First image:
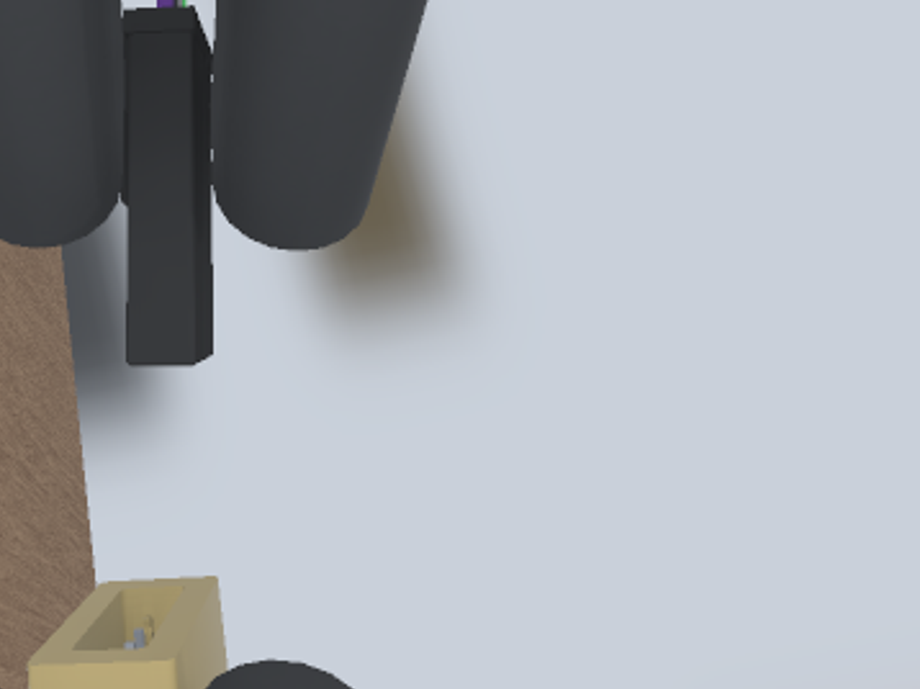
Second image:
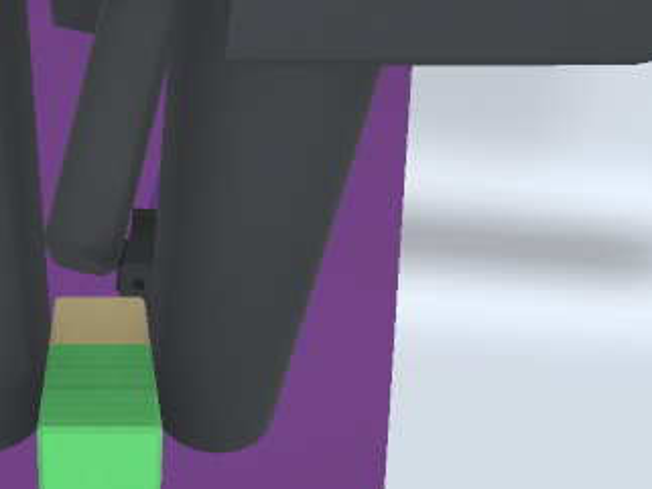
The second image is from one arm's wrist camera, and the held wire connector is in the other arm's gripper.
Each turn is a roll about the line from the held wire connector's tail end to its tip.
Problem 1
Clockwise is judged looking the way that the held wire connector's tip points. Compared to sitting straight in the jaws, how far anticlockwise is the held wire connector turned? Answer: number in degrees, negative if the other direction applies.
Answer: -8
